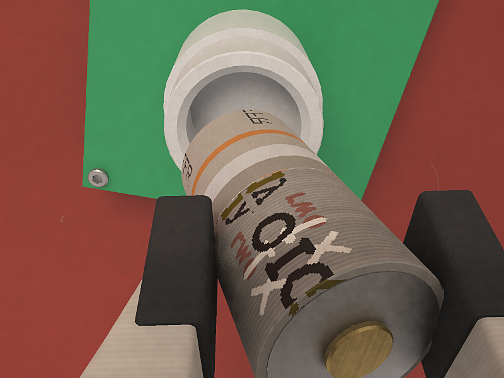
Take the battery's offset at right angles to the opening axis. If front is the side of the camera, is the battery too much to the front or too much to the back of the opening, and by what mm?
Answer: Too much to the back, 2 mm.
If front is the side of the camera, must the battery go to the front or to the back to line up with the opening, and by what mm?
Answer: To the front, 2 mm.
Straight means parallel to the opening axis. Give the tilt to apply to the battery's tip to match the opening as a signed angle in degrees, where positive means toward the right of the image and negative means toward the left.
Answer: +16.0°
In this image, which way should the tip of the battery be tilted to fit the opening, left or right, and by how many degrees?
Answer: Right, 16.0 degrees
